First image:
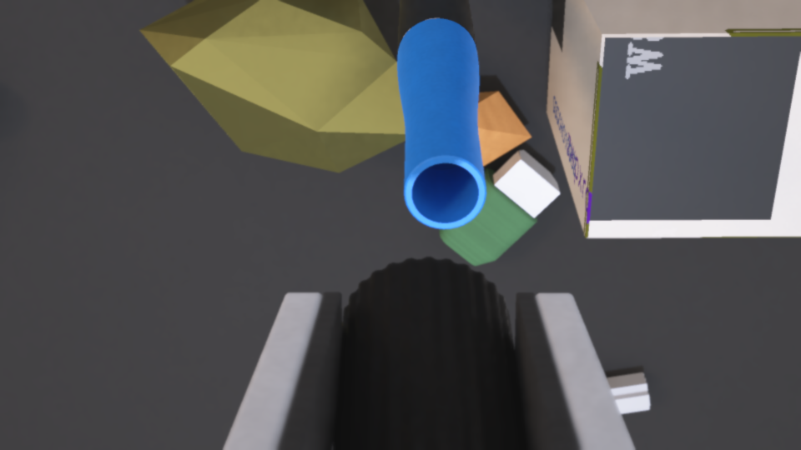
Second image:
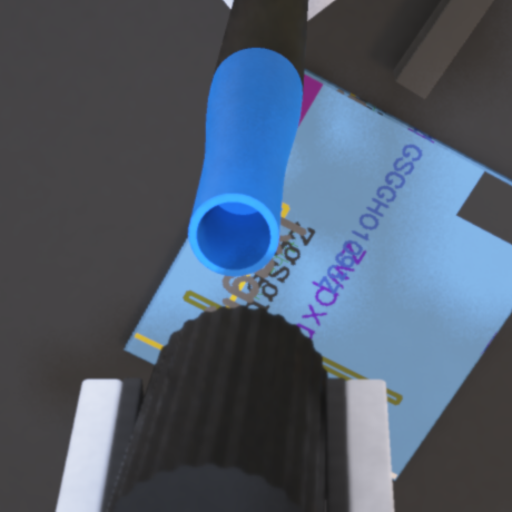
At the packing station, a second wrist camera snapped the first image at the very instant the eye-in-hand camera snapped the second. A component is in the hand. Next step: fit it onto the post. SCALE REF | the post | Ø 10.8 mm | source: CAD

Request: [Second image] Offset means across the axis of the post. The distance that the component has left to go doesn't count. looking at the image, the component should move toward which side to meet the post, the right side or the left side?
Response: the left side
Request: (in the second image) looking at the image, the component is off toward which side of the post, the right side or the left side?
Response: the right side
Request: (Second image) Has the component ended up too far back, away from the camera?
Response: Yes
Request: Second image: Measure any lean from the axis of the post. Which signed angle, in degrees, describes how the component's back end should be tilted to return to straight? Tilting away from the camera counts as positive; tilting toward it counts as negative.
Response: +5.0°
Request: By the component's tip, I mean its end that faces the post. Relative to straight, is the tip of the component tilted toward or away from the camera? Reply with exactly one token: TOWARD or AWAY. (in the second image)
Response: AWAY
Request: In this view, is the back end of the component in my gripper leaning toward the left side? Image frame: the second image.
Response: Yes
